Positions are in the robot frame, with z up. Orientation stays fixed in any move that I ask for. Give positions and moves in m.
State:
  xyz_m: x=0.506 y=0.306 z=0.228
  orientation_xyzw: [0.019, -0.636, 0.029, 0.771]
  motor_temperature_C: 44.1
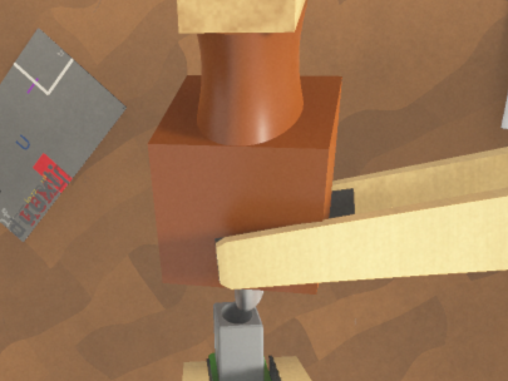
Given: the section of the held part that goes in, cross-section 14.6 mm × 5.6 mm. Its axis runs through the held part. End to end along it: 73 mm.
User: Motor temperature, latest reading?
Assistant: 44.1 C

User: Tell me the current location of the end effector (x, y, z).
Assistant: x=0.506 y=0.306 z=0.228
